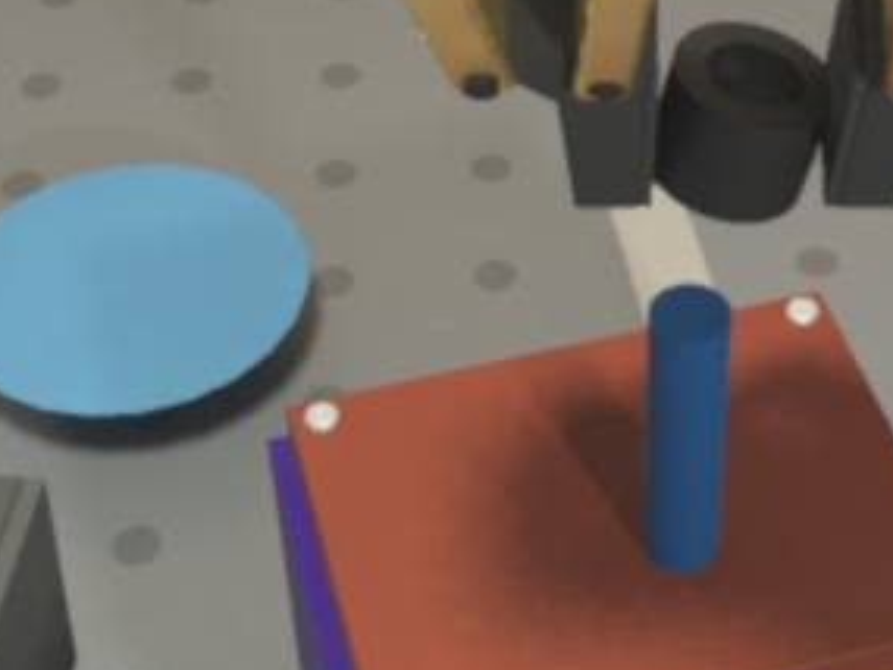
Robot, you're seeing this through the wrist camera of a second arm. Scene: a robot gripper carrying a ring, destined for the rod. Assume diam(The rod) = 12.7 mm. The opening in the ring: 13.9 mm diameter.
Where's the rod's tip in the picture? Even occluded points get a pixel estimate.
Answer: (689, 313)
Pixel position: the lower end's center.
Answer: (722, 168)
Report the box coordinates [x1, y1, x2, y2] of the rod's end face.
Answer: [647, 283, 731, 343]
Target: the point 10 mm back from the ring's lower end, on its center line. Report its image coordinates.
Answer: (741, 115)
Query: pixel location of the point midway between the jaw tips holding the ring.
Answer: (735, 148)
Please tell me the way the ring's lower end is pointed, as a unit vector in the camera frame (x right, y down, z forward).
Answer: [-0.23, 0.73, 0.64]
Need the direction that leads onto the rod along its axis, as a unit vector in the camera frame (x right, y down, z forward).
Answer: [-0.02, 0.74, 0.67]
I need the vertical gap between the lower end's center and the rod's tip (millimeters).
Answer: 32
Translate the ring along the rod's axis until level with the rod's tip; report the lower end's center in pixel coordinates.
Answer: (714, 329)
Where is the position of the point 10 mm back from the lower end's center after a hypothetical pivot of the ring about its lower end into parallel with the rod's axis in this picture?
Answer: (725, 114)
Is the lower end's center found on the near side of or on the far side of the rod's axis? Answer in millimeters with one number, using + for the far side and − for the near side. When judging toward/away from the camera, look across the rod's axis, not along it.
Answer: -3
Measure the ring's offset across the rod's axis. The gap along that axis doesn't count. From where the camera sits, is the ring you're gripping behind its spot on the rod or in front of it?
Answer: In front
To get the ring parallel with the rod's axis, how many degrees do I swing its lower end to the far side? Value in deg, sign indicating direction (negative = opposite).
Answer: 1.6
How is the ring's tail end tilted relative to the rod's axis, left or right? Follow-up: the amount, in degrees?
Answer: 12.6° right
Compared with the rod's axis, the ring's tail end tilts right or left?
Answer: right
